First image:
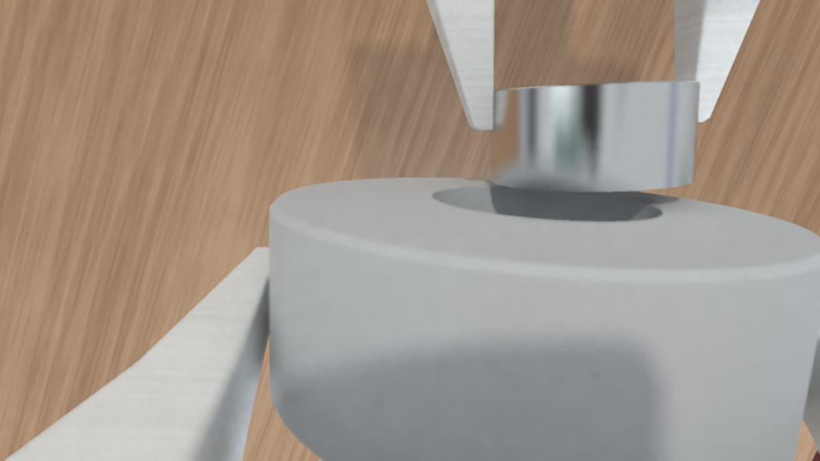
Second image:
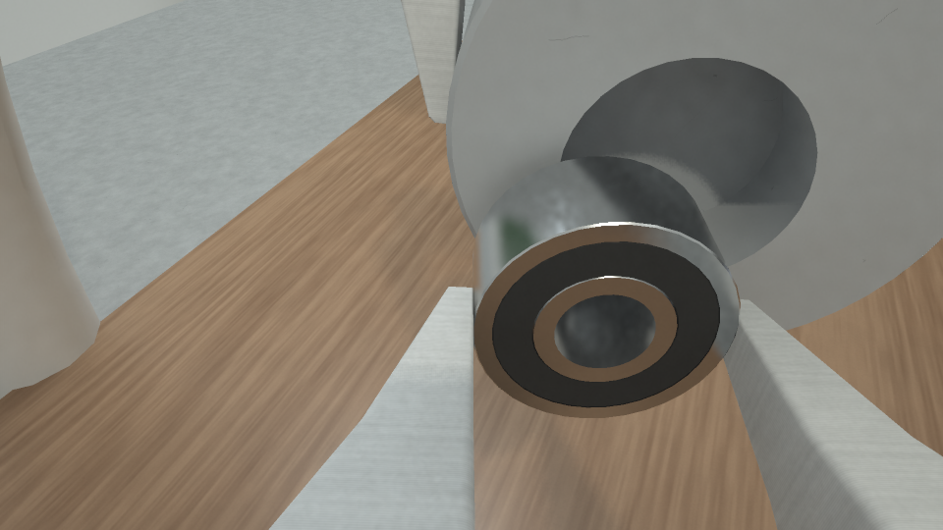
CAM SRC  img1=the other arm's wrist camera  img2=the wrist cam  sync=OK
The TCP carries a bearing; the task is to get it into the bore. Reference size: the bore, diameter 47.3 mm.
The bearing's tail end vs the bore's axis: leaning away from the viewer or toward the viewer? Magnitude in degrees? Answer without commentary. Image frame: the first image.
1.4 degrees toward
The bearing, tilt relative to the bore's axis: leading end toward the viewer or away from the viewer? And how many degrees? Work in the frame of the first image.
1.4 degrees away
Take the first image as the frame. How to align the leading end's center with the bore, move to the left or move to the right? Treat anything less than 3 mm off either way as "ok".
Left
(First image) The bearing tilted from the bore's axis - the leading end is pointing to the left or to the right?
Right
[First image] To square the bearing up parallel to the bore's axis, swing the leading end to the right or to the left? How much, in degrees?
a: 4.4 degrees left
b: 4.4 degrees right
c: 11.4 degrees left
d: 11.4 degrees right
a
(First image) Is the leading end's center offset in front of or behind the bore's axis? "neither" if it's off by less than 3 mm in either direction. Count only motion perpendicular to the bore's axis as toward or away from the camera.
Behind
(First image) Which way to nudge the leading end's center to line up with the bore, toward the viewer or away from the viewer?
Toward
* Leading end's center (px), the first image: (587, 178)
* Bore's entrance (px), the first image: (542, 201)
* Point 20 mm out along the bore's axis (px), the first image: (551, 105)
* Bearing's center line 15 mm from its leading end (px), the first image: (589, 115)
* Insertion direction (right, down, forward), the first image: [-0.05, 0.98, 0.19]
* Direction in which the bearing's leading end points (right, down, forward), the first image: [0.03, 0.98, 0.19]
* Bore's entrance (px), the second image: (683, 180)
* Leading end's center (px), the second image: (588, 259)
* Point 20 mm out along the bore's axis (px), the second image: (703, 241)
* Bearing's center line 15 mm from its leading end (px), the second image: (599, 308)
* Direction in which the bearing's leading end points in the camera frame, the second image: [0.00, -0.61, 0.80]
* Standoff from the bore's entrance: 3.6 mm
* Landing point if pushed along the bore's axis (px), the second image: (587, 248)
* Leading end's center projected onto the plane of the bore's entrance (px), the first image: (586, 193)
